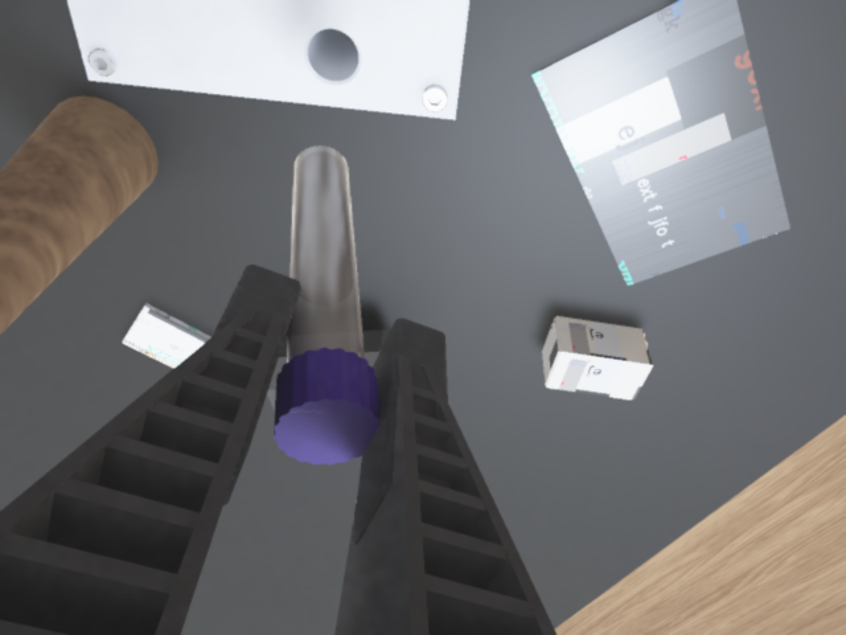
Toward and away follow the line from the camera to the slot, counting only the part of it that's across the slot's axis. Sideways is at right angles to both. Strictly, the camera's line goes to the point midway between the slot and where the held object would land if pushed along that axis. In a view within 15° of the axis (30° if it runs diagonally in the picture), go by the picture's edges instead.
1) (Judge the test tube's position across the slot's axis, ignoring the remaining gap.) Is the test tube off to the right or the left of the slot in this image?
The right
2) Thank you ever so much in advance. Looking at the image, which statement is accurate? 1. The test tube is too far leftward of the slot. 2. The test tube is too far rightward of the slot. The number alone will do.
2
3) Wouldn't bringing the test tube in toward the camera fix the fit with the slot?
Yes
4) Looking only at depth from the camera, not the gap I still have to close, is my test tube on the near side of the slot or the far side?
It's on the far side.
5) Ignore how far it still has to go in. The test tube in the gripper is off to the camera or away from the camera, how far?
Away from the camera, 7.3 mm.
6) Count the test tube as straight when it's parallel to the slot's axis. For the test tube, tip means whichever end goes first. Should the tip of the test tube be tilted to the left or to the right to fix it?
The tip should be tilted to the right.
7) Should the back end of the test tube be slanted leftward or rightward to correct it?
It should be slanted leftward.
